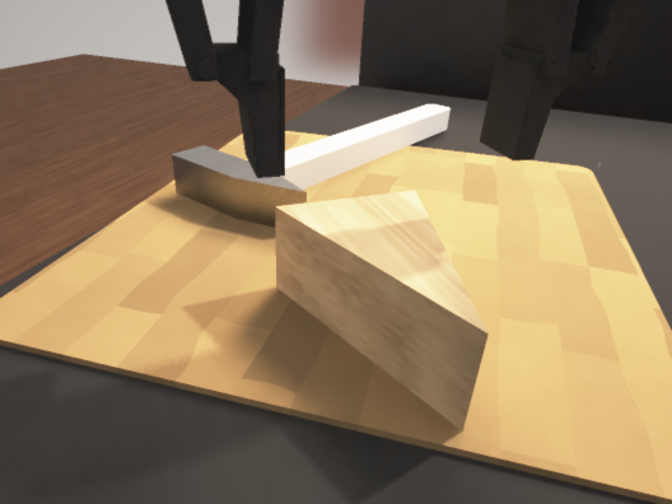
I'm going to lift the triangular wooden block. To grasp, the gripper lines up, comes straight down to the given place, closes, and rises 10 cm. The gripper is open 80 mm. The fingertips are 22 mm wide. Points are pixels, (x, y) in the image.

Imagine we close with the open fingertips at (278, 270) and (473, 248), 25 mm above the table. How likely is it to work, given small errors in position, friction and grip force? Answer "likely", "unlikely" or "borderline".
likely
